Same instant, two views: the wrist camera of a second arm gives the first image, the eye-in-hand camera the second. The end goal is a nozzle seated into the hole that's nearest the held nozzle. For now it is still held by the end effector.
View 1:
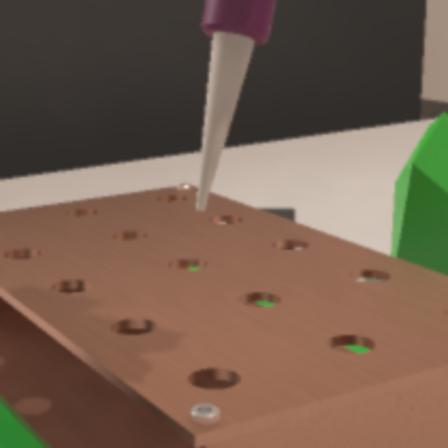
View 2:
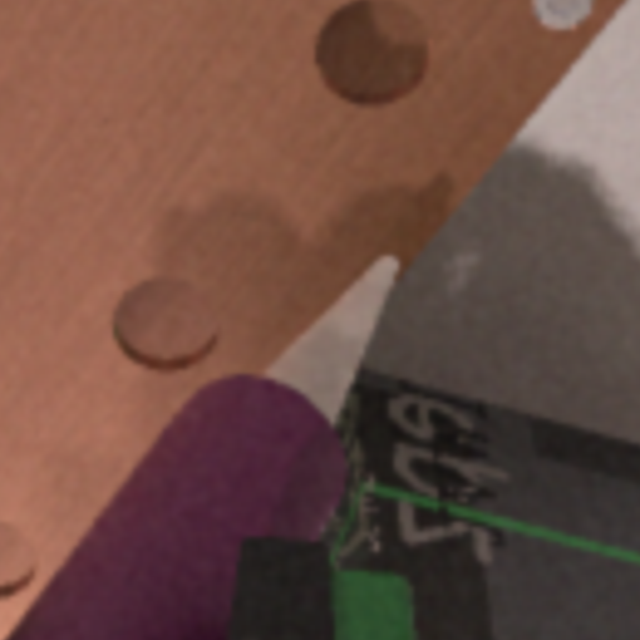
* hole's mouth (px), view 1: (214, 378)
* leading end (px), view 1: (200, 210)
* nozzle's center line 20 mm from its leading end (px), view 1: (219, 111)
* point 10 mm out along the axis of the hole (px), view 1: (213, 334)
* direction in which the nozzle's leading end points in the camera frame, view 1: [-0.19, 0.98, 0.05]
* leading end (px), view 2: (389, 264)
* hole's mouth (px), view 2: (373, 52)
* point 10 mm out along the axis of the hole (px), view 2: (378, 98)
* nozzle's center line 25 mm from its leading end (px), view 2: (301, 393)
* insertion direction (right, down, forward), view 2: [-0.02, -0.63, 0.77]
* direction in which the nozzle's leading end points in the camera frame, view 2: [0.30, -0.54, 0.78]
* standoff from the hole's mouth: 35.9 mm
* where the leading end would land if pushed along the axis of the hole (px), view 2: (369, 81)
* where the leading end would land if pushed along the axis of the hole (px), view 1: (202, 375)
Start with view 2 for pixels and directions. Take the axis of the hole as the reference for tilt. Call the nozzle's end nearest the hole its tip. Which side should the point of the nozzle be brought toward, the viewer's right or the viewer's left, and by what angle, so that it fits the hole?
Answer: The viewer's left, 18.1°
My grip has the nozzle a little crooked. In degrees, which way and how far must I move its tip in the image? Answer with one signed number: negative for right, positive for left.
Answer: 18.1°
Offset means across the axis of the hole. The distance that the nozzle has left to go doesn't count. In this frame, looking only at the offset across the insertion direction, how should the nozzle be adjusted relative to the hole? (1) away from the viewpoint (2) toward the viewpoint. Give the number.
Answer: 2
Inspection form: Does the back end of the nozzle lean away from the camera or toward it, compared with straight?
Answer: The back end leans 7.2° toward the camera.
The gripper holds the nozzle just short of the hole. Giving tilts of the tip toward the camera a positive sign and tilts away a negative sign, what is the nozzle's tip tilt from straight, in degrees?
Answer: -7.2°
